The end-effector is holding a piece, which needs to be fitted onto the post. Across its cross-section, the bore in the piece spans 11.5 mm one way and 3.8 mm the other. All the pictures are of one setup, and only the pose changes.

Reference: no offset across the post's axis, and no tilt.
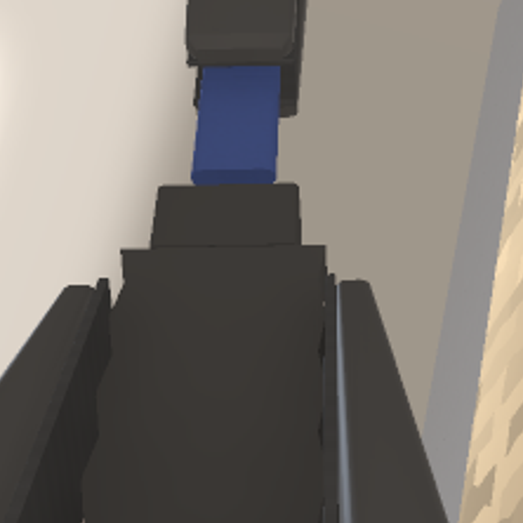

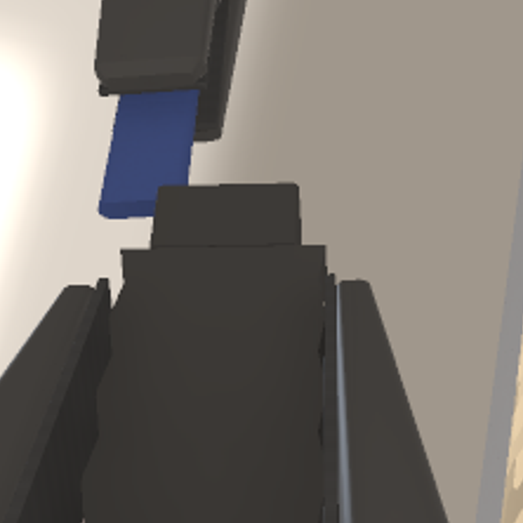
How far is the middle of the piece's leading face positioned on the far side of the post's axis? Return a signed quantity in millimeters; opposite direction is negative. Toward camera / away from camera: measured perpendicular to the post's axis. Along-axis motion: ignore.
-2
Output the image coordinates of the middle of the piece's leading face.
[231, 207]
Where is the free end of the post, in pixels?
[141, 209]

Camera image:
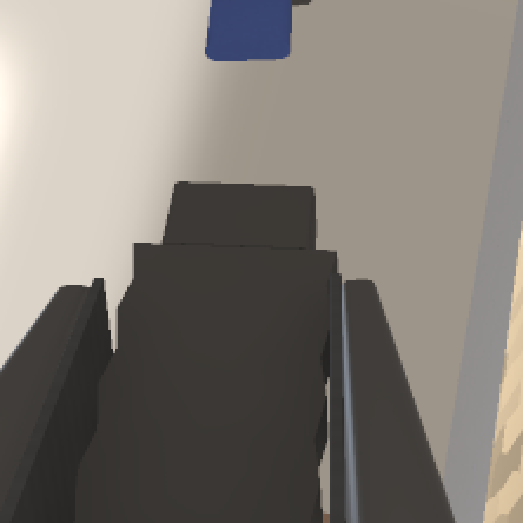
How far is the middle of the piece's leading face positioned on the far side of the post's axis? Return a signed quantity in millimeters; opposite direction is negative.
12
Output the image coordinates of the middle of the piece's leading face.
[247, 207]
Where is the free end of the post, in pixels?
[248, 50]

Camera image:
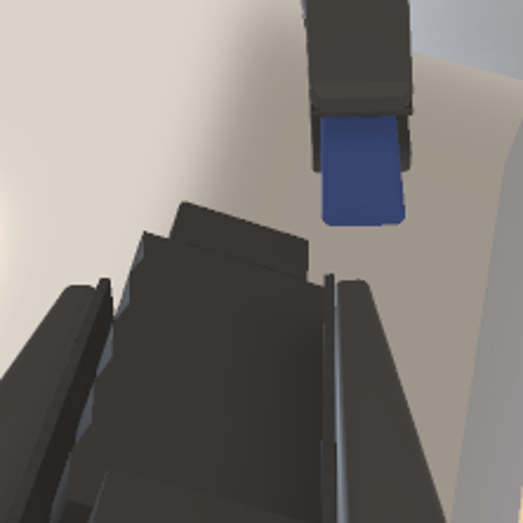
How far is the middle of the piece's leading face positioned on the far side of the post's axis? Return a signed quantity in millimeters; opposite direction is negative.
2
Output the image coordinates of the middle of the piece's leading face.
[234, 249]
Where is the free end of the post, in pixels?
[363, 216]

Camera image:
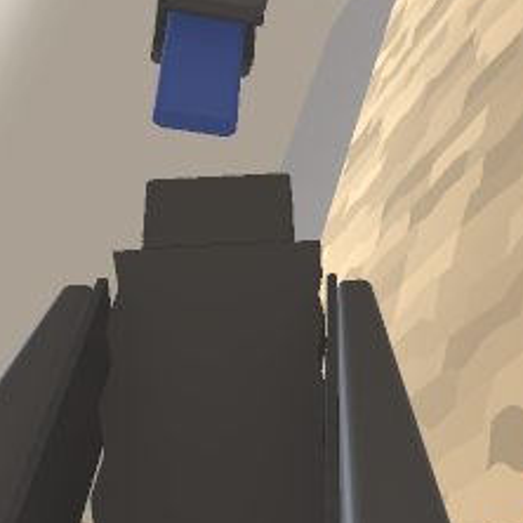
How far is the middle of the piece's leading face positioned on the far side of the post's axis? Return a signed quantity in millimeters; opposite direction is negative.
1
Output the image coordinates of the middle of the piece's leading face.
[222, 195]
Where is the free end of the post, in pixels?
[194, 123]

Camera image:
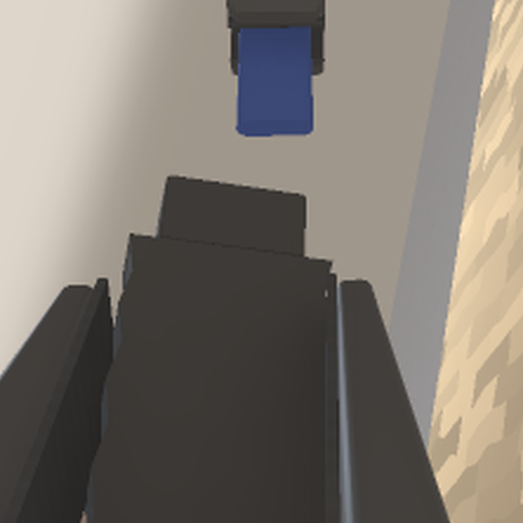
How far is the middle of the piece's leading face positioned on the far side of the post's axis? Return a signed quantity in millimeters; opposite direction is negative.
-6
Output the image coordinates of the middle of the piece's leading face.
[231, 207]
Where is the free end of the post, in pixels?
[274, 128]

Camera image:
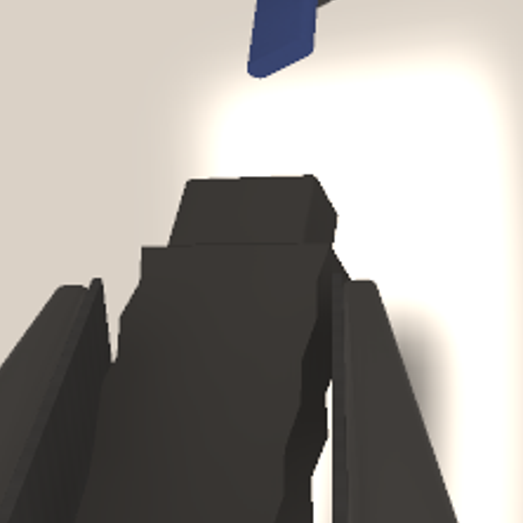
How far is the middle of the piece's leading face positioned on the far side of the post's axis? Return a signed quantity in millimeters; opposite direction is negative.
0
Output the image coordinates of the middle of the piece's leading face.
[263, 197]
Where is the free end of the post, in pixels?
[279, 59]

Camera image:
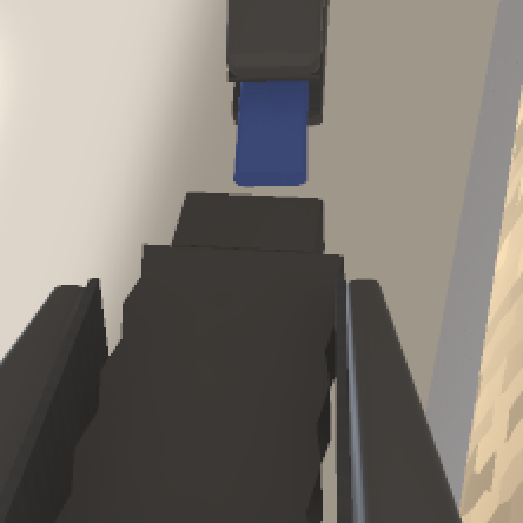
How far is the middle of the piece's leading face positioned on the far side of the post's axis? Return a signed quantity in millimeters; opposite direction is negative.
-14
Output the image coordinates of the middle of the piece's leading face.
[256, 221]
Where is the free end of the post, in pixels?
[270, 179]
